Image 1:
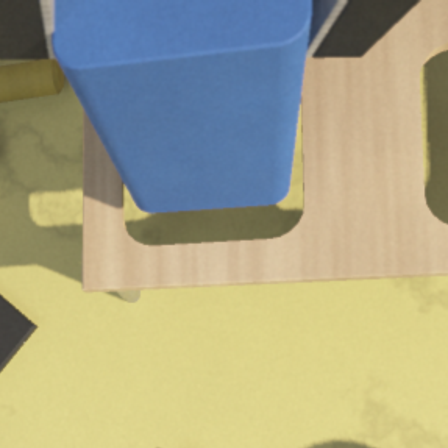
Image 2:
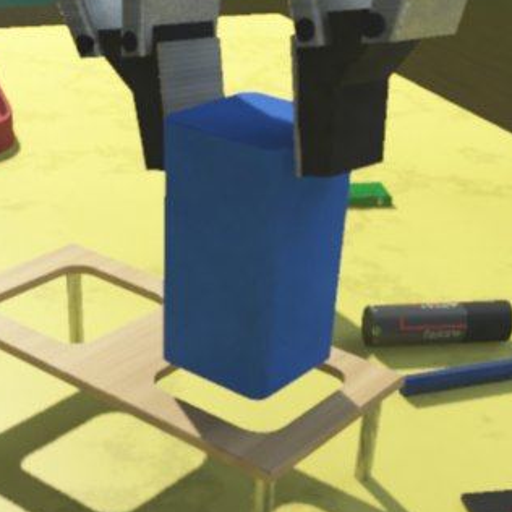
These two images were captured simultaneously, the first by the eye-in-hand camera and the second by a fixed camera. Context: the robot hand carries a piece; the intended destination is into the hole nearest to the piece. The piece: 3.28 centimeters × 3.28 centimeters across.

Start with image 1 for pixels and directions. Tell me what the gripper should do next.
It's lined up and straight, so slide it straight in.

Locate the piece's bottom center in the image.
(209, 134)

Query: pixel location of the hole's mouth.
(209, 154)

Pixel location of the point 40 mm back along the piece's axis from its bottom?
(190, 25)

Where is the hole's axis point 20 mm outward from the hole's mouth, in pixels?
(202, 113)

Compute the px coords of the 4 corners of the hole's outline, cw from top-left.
(121, 78), (300, 58), (305, 236), (121, 247)

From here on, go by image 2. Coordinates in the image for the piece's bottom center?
(247, 357)

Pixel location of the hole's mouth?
(250, 378)

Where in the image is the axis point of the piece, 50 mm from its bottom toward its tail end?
(259, 164)

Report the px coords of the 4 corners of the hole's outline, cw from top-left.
(141, 380), (237, 326), (357, 375), (265, 439)

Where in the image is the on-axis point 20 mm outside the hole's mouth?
(254, 308)

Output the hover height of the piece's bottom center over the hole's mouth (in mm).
6.8 mm

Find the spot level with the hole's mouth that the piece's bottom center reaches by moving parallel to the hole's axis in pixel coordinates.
(245, 380)

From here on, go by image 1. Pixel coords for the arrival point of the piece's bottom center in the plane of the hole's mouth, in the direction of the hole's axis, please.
(211, 147)
